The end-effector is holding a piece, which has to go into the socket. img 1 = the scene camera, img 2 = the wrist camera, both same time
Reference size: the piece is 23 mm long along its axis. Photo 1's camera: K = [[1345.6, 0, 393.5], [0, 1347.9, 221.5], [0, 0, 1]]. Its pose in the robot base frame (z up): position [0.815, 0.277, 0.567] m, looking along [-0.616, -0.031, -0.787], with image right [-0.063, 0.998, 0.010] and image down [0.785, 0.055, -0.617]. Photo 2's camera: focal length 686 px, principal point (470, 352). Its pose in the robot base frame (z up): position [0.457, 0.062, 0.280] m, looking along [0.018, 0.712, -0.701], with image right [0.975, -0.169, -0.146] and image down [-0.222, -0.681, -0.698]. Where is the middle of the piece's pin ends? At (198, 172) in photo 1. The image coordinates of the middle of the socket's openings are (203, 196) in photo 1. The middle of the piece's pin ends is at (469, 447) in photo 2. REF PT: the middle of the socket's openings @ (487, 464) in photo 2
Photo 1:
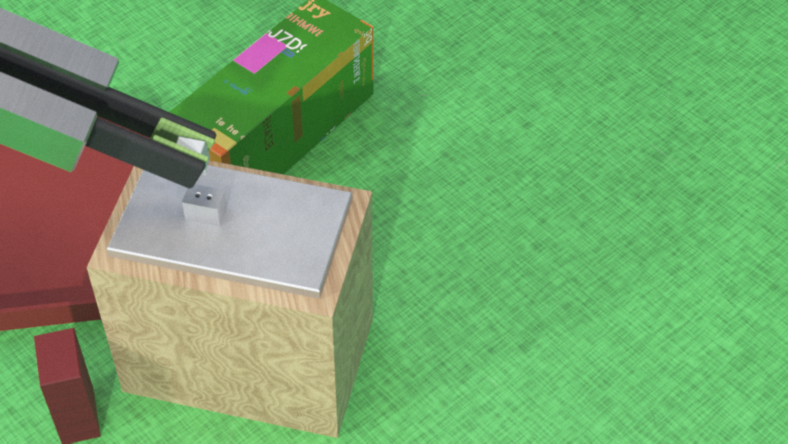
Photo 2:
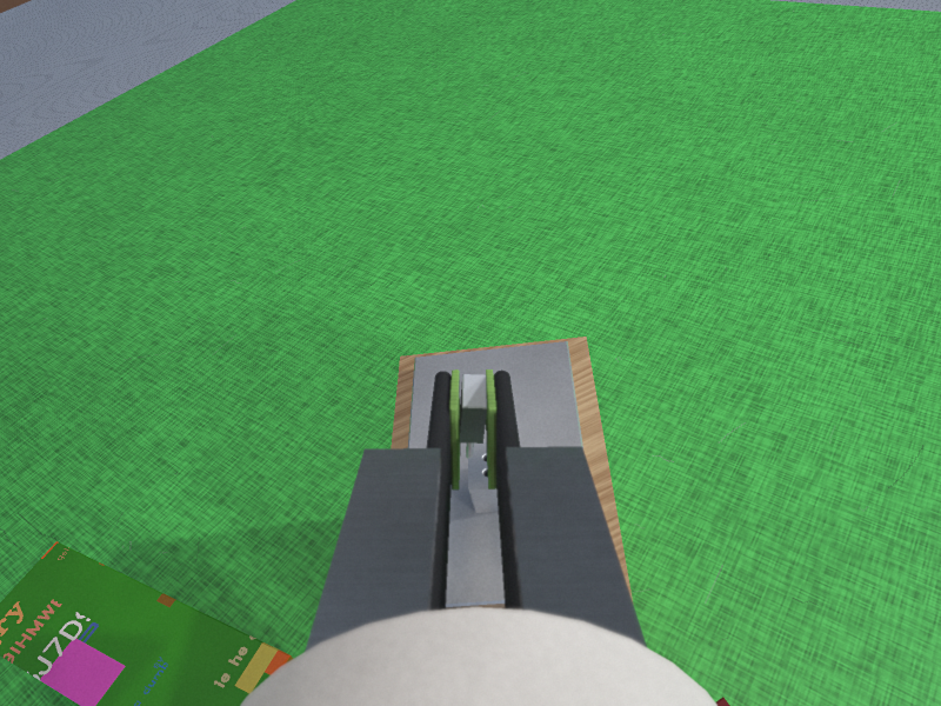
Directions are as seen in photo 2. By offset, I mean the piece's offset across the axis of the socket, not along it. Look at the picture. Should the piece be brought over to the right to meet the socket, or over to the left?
right
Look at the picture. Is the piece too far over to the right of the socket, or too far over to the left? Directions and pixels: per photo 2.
left
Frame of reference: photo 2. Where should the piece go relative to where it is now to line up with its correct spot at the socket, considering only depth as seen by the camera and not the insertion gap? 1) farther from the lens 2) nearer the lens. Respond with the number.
1
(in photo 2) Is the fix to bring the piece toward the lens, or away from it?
Away from the lens, 1.3 mm.
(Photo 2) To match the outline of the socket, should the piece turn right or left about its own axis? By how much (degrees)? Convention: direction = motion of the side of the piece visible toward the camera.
0.0°
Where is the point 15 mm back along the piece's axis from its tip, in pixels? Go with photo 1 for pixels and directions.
(193, 154)
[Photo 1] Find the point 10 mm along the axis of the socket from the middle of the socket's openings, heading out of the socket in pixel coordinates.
(200, 181)
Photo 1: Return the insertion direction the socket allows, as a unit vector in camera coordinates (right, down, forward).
[-0.01, 0.62, 0.79]
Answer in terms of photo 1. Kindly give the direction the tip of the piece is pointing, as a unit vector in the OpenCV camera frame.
[0.03, 0.44, 0.90]
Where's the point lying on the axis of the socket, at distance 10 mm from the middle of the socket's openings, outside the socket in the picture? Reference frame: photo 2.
(482, 443)
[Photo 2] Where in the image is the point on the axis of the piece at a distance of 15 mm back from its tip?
(472, 411)
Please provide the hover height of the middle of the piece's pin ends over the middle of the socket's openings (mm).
11.2
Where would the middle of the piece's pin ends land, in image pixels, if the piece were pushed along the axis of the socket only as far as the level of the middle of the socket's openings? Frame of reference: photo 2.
(474, 471)
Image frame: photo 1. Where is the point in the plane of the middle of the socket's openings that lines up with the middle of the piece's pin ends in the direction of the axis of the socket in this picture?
(201, 189)
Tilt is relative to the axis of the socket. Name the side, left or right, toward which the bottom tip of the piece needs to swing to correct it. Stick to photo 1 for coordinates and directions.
left
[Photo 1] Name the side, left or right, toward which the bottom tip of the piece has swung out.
right
